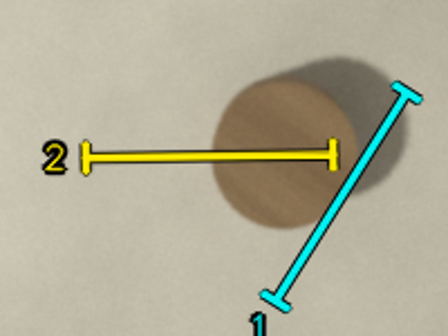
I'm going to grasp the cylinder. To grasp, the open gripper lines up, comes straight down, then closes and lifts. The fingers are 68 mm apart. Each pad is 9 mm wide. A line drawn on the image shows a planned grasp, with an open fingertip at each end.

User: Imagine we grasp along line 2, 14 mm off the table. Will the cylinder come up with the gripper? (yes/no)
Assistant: no
